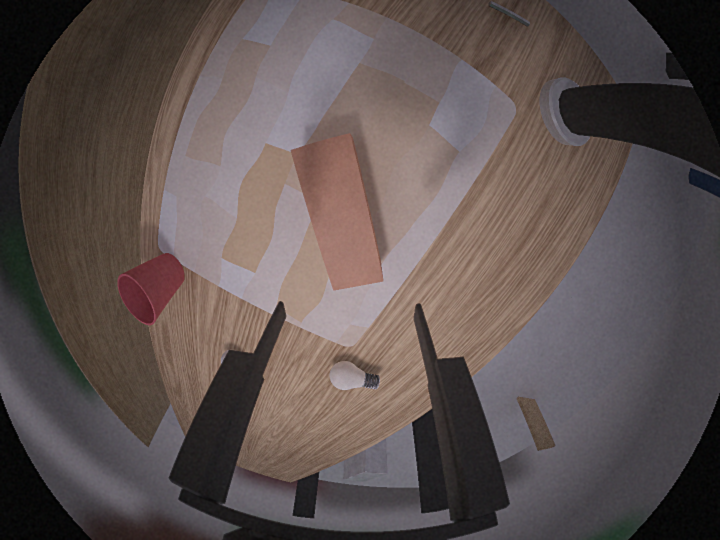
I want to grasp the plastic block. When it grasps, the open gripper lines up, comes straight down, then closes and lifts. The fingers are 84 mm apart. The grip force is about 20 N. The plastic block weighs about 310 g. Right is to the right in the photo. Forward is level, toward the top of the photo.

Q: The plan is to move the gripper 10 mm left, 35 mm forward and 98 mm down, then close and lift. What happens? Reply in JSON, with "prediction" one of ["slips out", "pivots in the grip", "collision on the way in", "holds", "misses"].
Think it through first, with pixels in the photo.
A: Open fingertips: (300, 217) and (388, 216)
Their height above the table: 33 mm
Way in: clear.
The fingers overlap it by 12 mm from their tips.
Width at the pads: 56 mm
Once gripped, the pads press on it about 10° from head-on.
Weight: about 310 g
Center of mass: (342, 213), 1 mm horizontally from the middle of where it's gripped
The pads can hold that.
Answer: {"prediction": "holds"}
